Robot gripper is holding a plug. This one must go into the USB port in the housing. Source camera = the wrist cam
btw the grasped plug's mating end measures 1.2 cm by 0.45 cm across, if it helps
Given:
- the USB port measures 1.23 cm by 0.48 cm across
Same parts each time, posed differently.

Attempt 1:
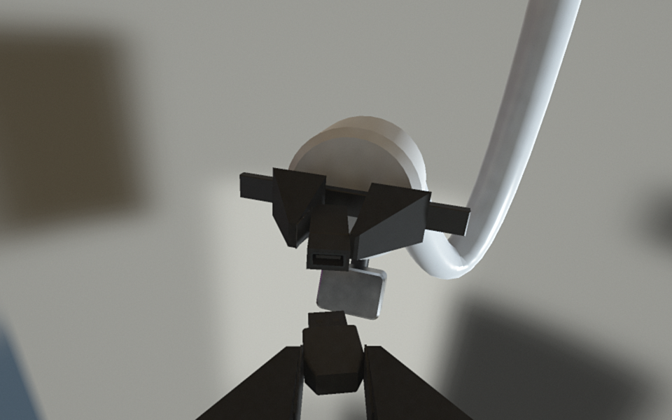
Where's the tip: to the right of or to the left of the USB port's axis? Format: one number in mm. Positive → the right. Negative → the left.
0
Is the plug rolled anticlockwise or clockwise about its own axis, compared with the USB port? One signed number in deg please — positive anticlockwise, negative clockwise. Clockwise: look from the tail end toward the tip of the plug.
4.1
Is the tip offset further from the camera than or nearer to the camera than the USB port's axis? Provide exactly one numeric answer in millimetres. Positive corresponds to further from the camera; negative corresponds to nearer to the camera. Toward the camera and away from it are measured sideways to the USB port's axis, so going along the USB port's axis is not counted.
5
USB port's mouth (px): (328, 260)
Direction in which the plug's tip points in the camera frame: [-0.11, -0.27, 0.96]
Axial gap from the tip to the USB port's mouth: 29 mm

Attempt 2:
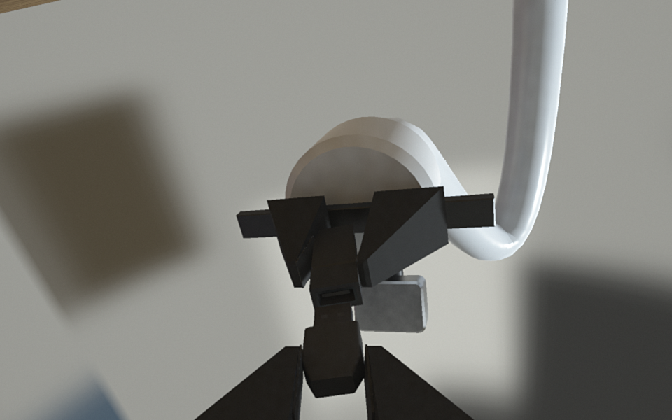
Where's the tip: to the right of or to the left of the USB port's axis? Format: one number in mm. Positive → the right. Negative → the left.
-1
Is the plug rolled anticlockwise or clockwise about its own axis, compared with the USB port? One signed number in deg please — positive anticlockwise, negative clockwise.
-0.6
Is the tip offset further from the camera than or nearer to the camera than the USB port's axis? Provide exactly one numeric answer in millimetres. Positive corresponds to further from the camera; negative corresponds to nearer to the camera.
1
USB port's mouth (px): (336, 297)
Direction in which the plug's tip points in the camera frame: [0.00, -0.38, 0.93]
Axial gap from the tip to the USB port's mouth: 5 mm

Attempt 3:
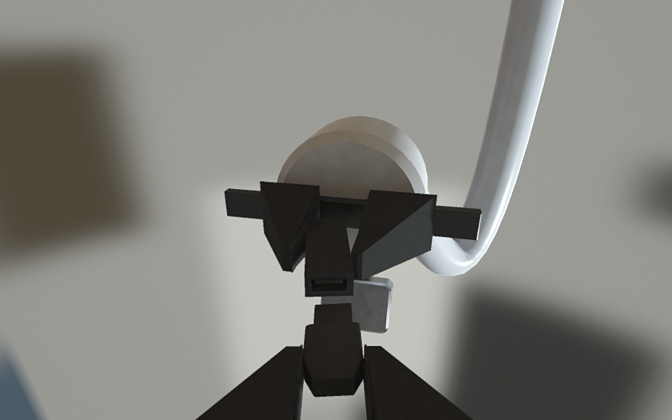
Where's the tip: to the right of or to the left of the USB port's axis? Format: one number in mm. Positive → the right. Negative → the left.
1
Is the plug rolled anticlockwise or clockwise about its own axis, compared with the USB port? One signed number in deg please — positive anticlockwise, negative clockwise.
3.5
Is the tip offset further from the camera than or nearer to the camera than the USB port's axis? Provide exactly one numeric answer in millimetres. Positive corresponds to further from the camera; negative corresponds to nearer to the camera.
3
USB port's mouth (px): (329, 285)
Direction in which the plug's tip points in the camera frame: [-0.01, -0.40, 0.92]
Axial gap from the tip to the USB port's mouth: 9 mm

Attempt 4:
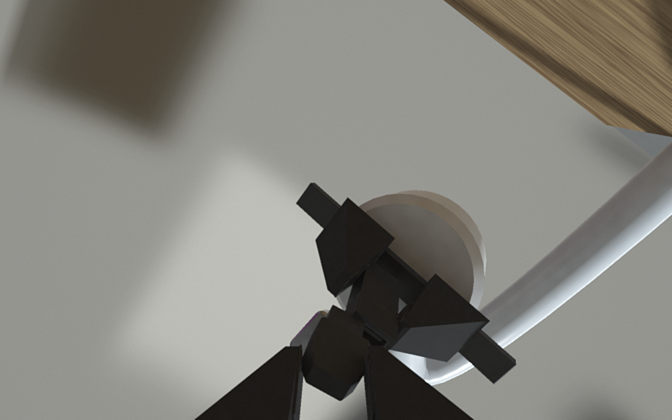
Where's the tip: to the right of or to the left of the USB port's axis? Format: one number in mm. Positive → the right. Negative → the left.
-8
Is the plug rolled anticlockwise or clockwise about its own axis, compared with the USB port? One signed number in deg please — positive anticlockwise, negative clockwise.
9.4
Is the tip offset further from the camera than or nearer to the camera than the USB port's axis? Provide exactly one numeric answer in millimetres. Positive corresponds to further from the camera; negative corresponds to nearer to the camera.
-4
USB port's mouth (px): (368, 335)
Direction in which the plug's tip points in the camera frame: [0.17, -0.26, 0.95]
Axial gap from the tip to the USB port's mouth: 0 mm

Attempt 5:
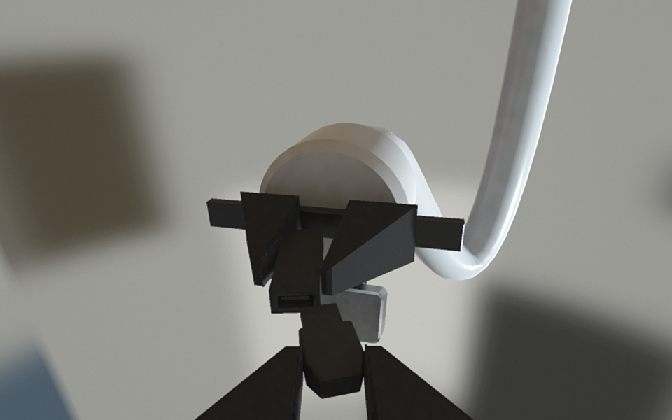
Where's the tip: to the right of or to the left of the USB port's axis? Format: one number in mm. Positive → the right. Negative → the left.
8
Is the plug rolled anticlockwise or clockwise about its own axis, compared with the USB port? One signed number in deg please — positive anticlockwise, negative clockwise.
-1.4
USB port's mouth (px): (295, 301)
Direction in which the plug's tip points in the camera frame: [-0.22, -0.38, 0.90]
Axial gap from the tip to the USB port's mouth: 4 mm
